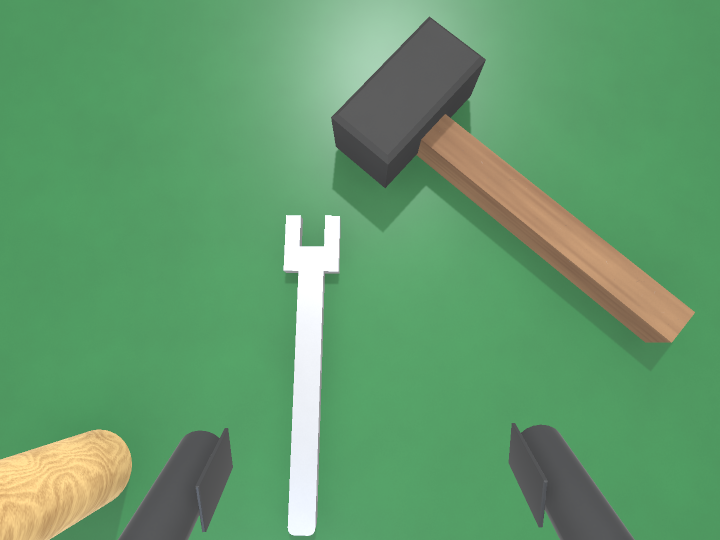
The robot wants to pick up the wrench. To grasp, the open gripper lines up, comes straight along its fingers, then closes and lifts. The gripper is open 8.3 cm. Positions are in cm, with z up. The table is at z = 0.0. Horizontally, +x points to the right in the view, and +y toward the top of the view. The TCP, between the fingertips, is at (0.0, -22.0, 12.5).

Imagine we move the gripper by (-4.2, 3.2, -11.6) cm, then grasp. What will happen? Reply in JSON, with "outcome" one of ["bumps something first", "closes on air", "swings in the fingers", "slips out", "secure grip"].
{"outcome": "secure grip"}
